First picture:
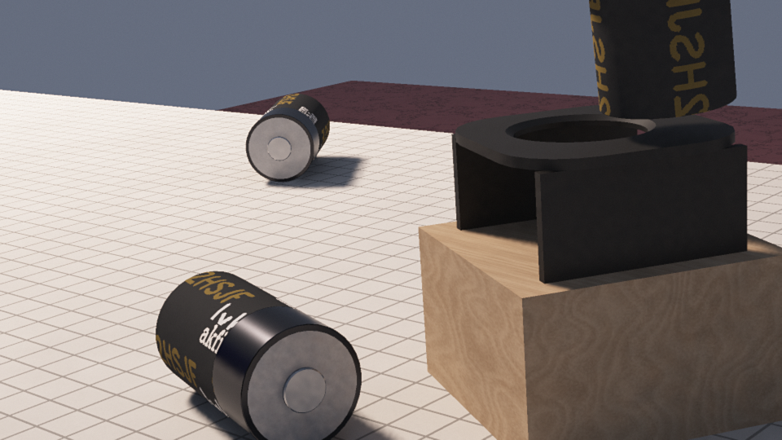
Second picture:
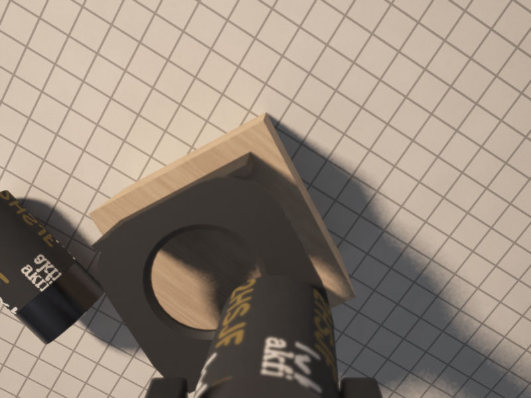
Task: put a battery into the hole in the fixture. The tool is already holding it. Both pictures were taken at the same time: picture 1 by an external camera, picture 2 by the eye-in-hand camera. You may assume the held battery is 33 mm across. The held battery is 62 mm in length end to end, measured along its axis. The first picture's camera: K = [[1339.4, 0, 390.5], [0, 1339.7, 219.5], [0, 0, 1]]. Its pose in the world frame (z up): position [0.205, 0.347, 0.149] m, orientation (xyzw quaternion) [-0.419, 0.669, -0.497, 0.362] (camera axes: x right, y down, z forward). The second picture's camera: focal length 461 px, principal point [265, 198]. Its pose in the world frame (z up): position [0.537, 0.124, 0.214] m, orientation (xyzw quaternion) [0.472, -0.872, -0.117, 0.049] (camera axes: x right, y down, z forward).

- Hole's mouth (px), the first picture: [579, 127]
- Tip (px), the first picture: [667, 103]
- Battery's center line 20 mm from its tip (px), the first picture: [660, 22]
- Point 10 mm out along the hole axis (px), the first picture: [578, 88]
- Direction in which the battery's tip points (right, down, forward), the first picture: [0.14, 0.95, 0.28]
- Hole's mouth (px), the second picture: [205, 283]
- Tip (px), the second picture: [276, 325]
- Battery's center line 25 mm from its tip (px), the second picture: [269, 383]
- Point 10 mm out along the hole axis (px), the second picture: [199, 298]
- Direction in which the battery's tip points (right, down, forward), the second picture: [0.09, -0.30, 0.95]
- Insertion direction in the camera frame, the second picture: [0.02, -0.25, 0.97]
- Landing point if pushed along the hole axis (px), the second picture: [276, 313]
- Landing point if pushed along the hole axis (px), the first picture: [668, 131]

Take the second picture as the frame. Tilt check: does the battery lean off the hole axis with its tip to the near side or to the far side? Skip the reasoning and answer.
Near side

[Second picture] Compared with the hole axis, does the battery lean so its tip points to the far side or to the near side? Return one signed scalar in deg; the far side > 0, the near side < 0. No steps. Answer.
-4

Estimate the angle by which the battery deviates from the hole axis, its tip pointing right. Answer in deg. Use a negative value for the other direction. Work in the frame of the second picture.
3

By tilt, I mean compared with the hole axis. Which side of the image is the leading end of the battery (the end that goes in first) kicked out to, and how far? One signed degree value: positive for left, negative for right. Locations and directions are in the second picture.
-3°

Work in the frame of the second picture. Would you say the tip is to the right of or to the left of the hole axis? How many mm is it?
Right, 23 mm

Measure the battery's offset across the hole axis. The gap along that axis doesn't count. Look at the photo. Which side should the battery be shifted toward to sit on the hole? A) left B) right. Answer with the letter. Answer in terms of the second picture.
A

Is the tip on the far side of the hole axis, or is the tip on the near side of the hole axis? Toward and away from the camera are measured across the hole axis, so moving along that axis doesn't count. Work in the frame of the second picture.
Far side

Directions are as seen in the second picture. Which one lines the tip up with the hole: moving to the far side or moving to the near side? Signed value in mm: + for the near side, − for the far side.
6
